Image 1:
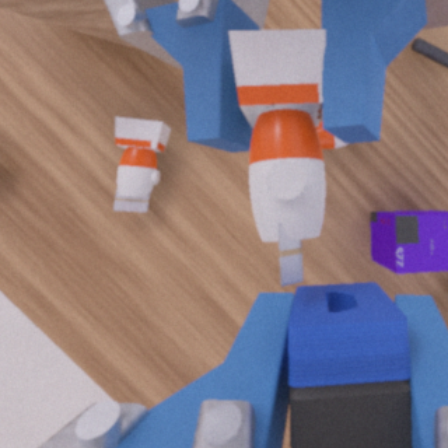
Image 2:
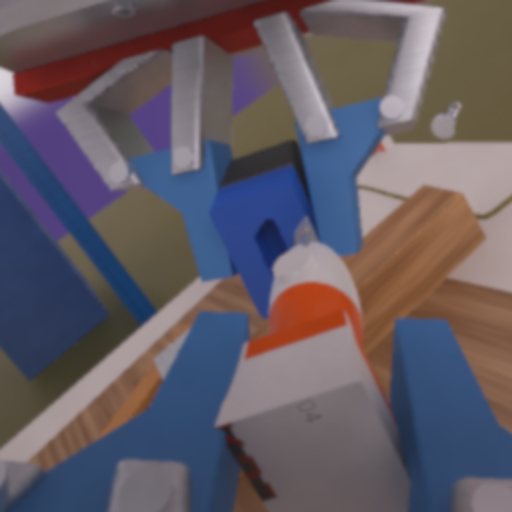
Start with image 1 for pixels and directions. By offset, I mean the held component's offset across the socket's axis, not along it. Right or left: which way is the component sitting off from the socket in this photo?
left
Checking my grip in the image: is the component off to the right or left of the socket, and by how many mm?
Left, 9 mm
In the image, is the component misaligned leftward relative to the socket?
Yes
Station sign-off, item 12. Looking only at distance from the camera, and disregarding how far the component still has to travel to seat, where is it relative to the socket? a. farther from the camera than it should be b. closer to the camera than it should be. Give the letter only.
b
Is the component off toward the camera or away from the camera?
toward the camera
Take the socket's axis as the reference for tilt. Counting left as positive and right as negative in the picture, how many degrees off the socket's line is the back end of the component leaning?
2.2°
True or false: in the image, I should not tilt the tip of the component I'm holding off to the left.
False
